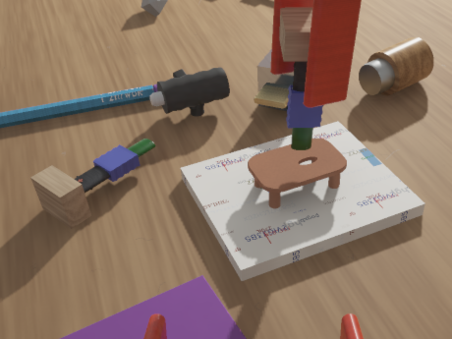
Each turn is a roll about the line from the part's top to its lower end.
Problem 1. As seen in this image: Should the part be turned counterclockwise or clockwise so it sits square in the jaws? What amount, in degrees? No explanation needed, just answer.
counterclockwise, 21°
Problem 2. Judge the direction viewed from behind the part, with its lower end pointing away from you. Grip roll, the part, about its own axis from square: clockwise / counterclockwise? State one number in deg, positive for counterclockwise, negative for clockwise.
-21
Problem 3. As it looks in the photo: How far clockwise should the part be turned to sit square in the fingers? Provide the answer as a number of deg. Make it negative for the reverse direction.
-21
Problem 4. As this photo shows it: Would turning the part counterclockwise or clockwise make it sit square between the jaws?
counterclockwise
